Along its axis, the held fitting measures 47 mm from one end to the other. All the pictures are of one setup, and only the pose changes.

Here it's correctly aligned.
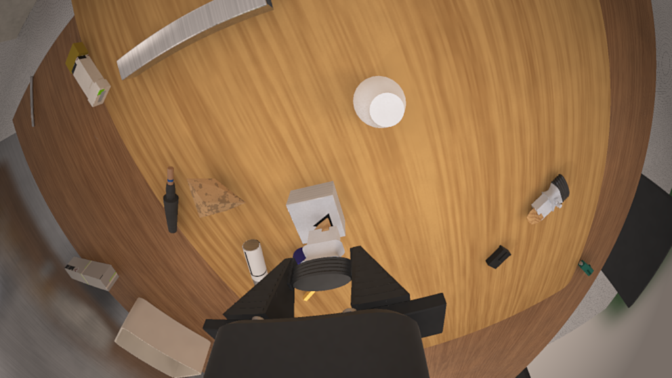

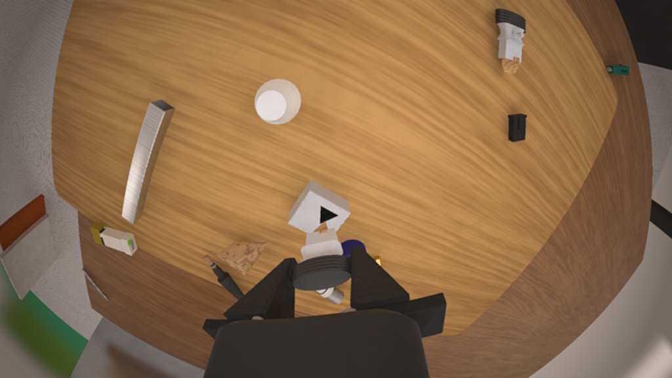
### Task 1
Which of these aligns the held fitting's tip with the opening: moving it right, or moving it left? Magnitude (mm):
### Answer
right, 3 mm
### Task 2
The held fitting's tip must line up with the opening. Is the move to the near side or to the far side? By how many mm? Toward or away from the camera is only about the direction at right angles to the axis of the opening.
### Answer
near side, 2 mm
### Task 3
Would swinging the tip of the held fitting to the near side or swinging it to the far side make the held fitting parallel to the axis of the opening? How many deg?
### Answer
near side, 1 degree
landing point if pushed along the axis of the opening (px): (322, 217)

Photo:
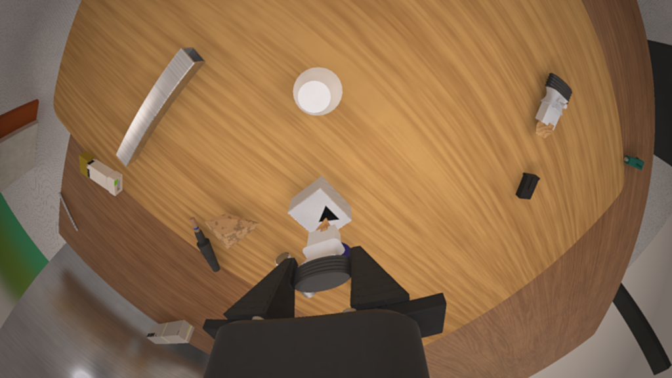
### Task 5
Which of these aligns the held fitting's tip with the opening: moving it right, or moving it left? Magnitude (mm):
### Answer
right, 1 mm
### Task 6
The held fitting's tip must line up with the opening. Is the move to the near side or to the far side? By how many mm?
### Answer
far side, 1 mm
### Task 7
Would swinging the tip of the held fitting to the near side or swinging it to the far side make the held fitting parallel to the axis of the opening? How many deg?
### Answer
0 degrees
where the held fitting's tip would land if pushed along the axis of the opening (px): (326, 214)

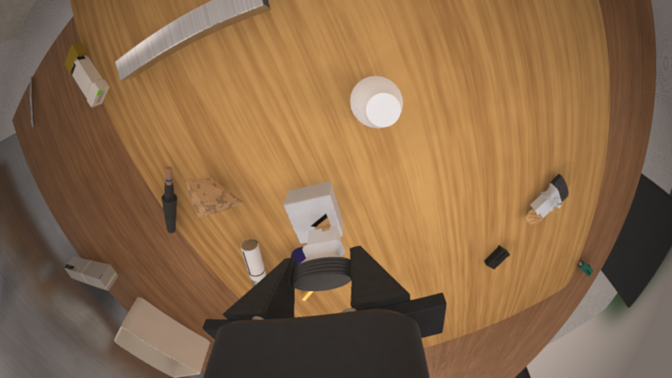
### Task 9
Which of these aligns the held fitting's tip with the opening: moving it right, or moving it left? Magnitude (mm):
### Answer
left, 2 mm
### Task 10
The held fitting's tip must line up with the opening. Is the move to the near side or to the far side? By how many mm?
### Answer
0 mm
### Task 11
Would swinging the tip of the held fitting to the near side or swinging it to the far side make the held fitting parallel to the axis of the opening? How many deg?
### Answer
0 degrees
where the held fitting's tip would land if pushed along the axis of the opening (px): (325, 223)

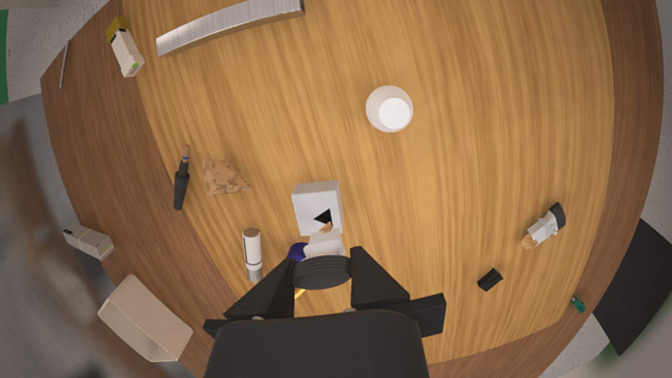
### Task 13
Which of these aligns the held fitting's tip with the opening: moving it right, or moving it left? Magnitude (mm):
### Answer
left, 3 mm
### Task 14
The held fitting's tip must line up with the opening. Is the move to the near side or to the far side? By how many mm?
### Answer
near side, 1 mm
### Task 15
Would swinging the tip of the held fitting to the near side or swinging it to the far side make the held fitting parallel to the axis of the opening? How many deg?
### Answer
near side, 1 degree
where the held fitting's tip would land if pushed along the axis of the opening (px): (329, 220)

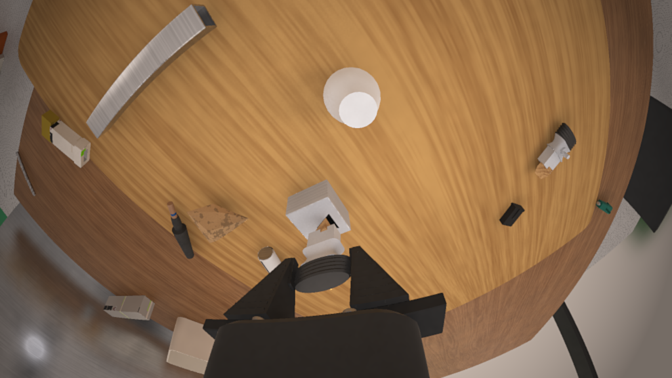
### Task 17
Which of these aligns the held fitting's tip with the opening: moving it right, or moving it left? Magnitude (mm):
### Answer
right, 2 mm
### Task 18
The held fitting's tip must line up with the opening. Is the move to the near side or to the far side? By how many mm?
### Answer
far side, 1 mm
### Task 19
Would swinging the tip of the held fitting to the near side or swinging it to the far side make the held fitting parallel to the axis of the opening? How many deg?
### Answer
near side, 8 degrees
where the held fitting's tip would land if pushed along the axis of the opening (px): (325, 222)

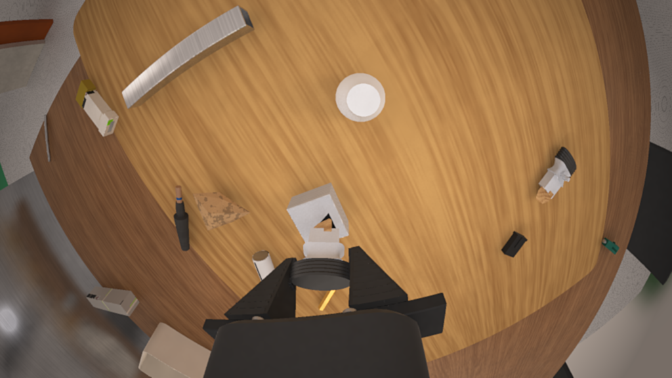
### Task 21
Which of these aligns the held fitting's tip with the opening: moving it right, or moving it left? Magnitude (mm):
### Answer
right, 1 mm
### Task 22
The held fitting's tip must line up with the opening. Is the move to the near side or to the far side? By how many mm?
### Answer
far side, 1 mm
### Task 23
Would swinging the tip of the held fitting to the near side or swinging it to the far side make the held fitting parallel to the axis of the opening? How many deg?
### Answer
far side, 5 degrees
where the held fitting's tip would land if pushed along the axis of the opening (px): (325, 222)

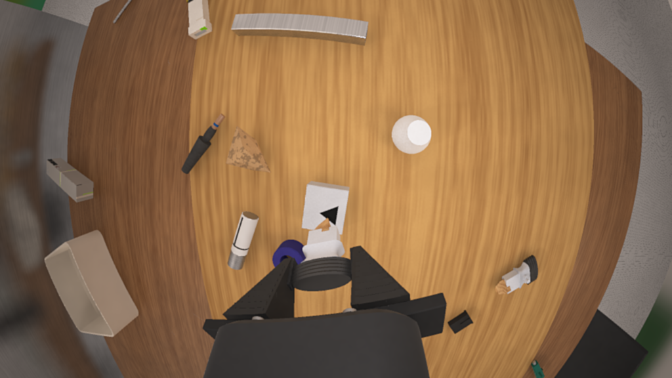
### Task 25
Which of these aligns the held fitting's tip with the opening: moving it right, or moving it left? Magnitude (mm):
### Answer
right, 2 mm
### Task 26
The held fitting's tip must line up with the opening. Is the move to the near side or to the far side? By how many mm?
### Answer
near side, 1 mm
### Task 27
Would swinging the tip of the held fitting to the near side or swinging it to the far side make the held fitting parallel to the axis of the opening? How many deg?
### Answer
far side, 18 degrees
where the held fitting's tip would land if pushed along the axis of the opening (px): (328, 215)
